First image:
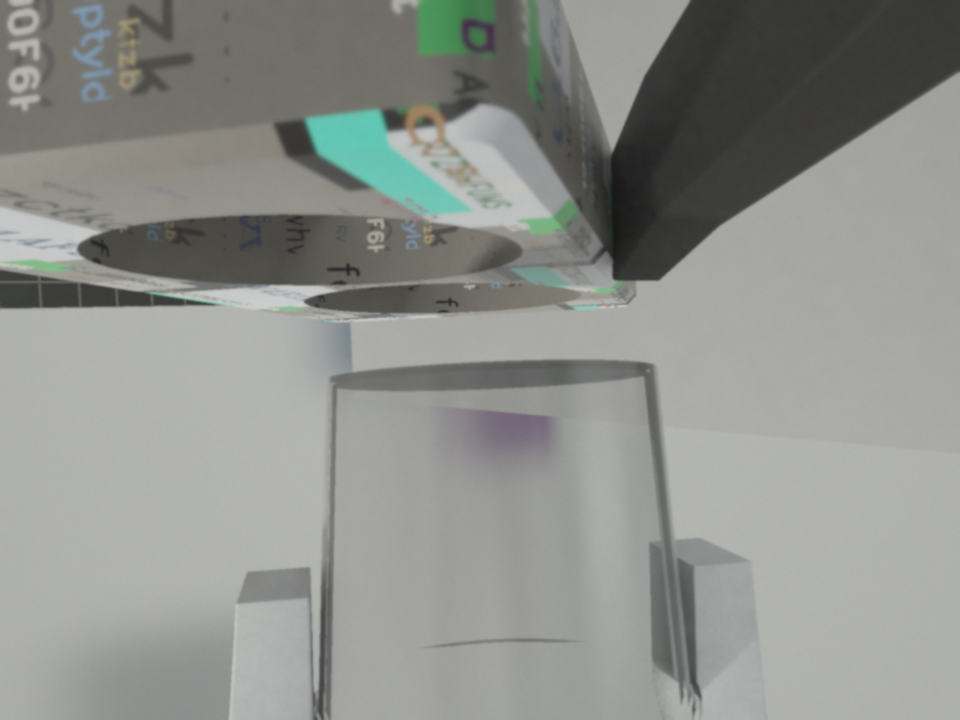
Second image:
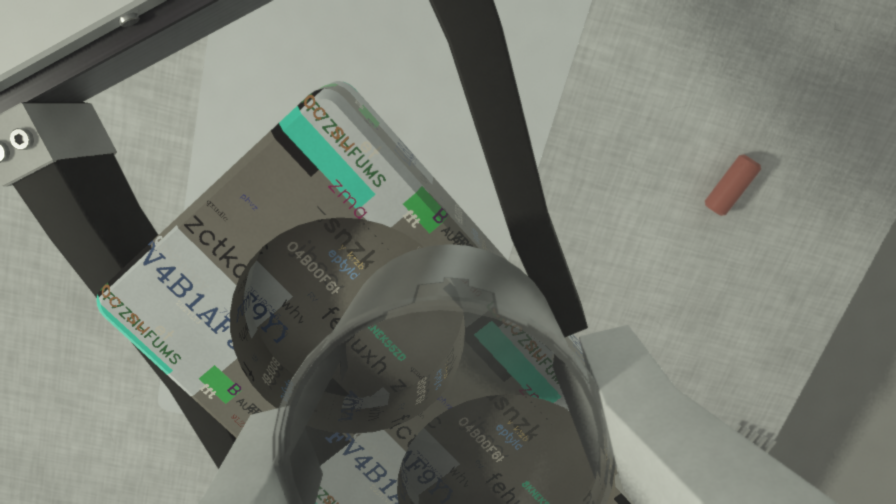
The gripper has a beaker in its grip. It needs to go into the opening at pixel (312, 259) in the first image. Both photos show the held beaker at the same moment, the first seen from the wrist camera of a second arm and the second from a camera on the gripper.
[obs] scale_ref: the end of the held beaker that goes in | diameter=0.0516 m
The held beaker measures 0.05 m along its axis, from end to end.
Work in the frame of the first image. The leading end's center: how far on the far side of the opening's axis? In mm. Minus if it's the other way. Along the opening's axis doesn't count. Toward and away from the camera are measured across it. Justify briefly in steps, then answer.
The first image: leading end at [490, 375], opening at [312, 259]
The second image: leading end at [449, 349], opening at [347, 331]
Let g be the gap along the axis, d the offset away from the first image's camera, and s the offset to the right in the first image
s ≈ 26.6 mm
In the first image it looks 18.1 mm out along the axis: 0.99 g + 0.16 d - 0.02 s = 18.1
In the second image it looks 24.4 mm across the axis (right is positive): 0.65 d + 0.76 s = 24.4
Solving: g = 17.8 mm, d = 6.4 mm
So: 6.4
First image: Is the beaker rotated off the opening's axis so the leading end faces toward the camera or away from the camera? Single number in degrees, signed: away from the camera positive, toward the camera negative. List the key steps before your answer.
If it were straight, the beaker would be seen about 89° from end-on
It's seen about 86° from end-on
Its tail end leans 89 - 86 = 3° toward the camera, so its leading end points away from the camera
So: 3
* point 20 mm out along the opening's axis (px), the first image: [315, 394]
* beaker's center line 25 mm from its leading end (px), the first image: [497, 535]
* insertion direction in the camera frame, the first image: [-0.03, -1.00, 0.02]
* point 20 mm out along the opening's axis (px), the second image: [335, 365]
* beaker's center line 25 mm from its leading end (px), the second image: [446, 396]
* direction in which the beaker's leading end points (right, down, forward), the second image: [0.03, -0.26, 0.97]
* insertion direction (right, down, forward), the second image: [0.01, -0.31, 0.95]
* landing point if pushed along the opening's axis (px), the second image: [450, 319]
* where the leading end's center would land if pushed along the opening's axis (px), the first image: [487, 263]
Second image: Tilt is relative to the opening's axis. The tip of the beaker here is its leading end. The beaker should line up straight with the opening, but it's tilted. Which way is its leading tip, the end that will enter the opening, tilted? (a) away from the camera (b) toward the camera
a
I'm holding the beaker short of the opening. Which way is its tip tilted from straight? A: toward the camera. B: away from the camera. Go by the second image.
B
